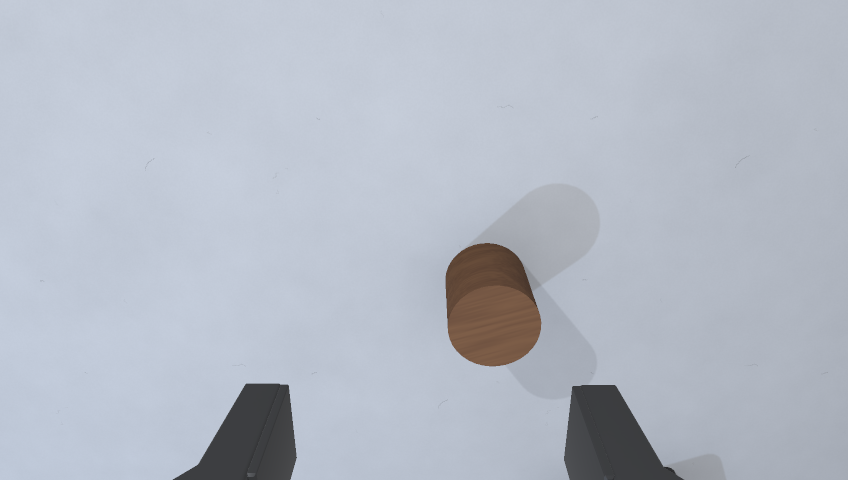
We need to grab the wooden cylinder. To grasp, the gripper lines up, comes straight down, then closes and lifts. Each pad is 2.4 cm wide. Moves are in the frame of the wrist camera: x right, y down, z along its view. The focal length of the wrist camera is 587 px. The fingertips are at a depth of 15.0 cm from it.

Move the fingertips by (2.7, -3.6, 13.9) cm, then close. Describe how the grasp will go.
It's held firmly, and lifts cleanly.

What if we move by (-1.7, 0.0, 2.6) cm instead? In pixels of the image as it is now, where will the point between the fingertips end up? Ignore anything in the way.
(370, 395)

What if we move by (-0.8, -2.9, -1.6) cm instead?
(396, 317)

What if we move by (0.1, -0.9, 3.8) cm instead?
(432, 355)

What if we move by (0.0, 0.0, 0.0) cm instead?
(431, 422)

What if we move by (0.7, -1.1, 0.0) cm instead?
(456, 378)

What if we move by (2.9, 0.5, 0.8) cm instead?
(539, 431)

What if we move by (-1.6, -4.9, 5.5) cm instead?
(382, 234)
